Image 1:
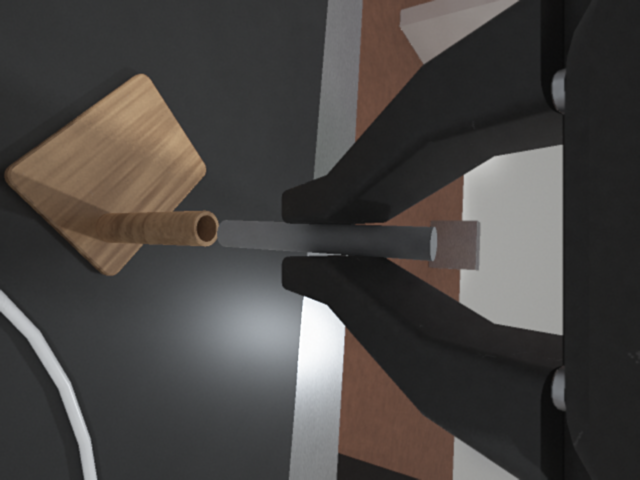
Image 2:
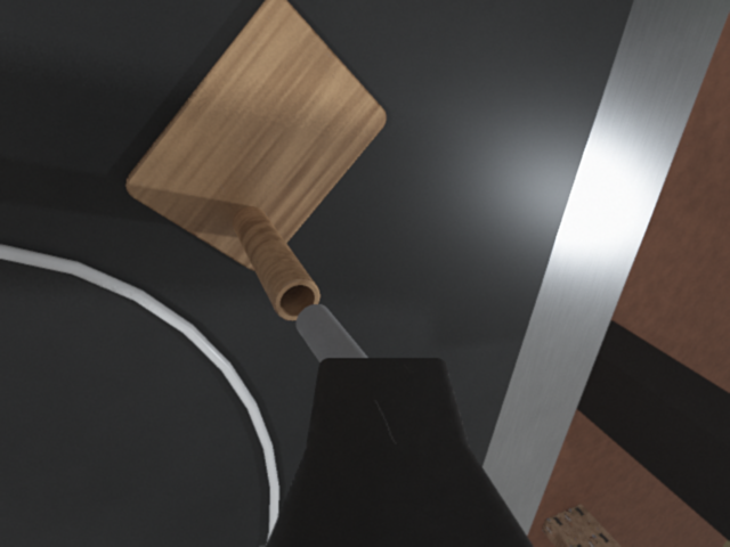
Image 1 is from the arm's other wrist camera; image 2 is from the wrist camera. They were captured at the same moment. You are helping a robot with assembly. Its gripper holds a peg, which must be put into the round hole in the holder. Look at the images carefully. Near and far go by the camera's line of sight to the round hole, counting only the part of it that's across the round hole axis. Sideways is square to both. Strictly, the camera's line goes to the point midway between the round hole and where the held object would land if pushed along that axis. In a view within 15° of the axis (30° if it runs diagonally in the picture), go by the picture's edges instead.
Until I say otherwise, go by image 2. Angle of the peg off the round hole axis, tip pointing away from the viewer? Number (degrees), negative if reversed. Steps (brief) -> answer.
If it were straight, the peg would be seen about 38° from end-on
It's seen about 41° from end-on
Its rear end leans 41 - 38 = 3° away from the viewer, so its tip points toward the viewer
So: -3
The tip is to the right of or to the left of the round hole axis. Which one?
Right
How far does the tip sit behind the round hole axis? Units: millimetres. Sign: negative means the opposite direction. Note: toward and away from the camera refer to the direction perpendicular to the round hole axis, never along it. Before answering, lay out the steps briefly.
Image 2: tip at (313, 319), round hole at (297, 300)
Image 1: tip at (225, 233), round hole at (206, 228)
Let g be the gap along the axis, d the offset away from image 2's camera, and s the offset to the right in image 2
s ≈ 0.8 mm
In image 2 it looks 6.0 mm out along the axis: 0.57 g + 0.82 d = 6.0
In image 1 it looks 1.7 mm across the axis (down is positive): 0.93 d - 0.37 s = 1.7
Solving: g = 7.4 mm, d = 2.1 mm
So: +2.1
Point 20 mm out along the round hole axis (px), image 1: (251, 228)
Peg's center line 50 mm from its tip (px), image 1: (363, 240)
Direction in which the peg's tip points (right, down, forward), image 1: [-0.90, -0.05, 0.44]
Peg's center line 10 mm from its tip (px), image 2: (330, 342)
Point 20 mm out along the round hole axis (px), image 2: (324, 344)
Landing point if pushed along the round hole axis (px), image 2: (303, 304)
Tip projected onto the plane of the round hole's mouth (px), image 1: (210, 233)
